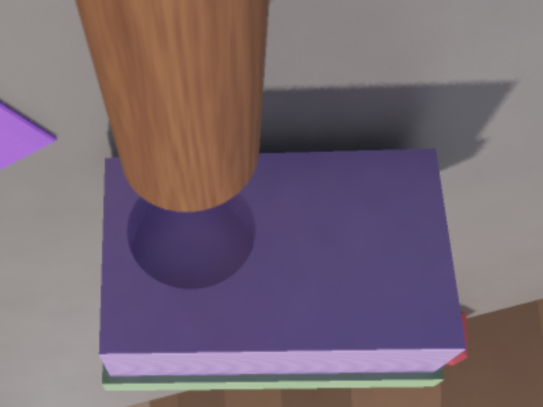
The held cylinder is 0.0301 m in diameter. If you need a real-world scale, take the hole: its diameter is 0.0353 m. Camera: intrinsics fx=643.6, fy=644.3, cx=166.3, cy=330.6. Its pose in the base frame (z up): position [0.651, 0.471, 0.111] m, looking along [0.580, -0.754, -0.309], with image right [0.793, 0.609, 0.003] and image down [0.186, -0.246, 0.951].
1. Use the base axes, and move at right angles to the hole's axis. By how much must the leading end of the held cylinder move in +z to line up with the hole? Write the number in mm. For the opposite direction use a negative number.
-0.4
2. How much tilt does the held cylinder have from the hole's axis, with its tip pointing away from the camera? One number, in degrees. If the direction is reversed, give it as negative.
-1
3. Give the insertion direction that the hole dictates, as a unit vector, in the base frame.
[0.64, -0.76, 0.00]
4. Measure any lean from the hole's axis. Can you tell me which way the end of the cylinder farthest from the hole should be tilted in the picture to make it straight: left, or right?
Right
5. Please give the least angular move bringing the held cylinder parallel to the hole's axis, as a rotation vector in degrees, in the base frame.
[1, 1, -3]
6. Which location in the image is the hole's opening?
x=191, y=229
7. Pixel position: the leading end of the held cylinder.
x=189, y=150
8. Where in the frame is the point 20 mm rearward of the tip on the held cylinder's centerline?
x=182, y=87
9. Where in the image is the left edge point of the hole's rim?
x=126, y=230
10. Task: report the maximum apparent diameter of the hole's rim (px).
129 px
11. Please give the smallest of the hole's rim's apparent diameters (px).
116 px
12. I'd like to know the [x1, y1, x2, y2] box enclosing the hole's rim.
[127, 172, 255, 288]
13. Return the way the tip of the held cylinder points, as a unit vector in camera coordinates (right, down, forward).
[0.09, 0.33, 0.94]
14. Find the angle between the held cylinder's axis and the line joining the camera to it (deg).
35 degrees
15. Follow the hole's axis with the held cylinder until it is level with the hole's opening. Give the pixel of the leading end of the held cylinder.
x=191, y=230
